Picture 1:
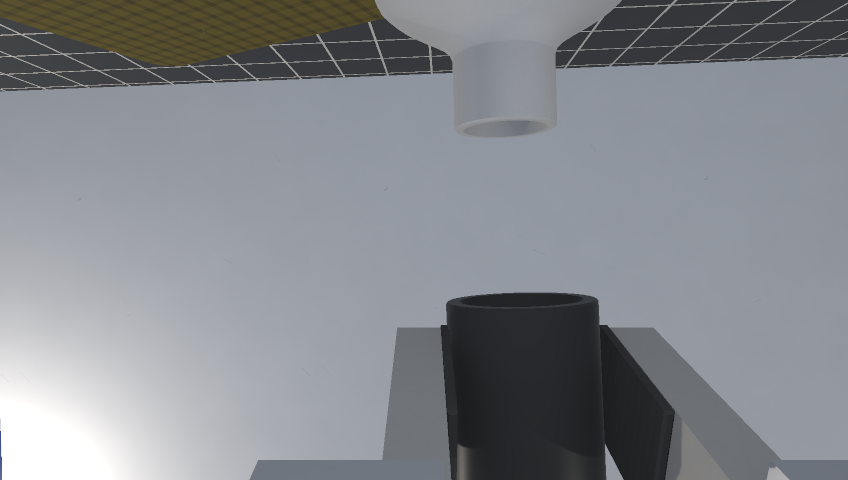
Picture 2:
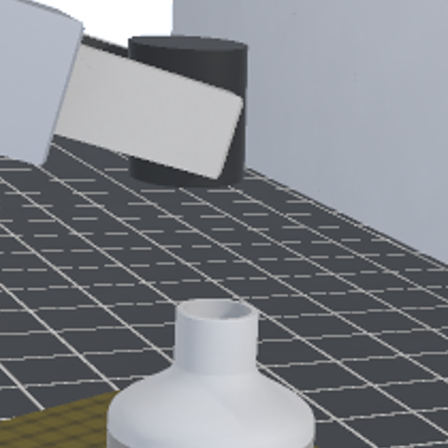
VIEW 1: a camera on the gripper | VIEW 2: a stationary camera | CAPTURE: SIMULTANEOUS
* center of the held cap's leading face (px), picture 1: (520, 299)
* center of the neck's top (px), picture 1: (505, 129)
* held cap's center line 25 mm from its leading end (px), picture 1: (526, 445)
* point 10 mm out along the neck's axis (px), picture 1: (506, 182)
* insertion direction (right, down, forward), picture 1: [-0.03, -1.00, -0.01]
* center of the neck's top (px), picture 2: (217, 309)
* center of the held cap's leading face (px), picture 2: (186, 176)
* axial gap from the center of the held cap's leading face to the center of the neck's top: 0.0310 m
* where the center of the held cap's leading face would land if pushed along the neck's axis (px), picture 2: (180, 310)
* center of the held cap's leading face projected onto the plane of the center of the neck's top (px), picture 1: (515, 119)
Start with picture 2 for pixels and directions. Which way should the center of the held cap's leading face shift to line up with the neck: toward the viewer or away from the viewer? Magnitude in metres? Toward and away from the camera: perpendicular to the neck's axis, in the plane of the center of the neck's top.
away, 0.0028 m
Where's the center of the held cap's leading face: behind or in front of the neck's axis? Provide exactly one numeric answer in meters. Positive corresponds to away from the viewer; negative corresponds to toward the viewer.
-0.0028
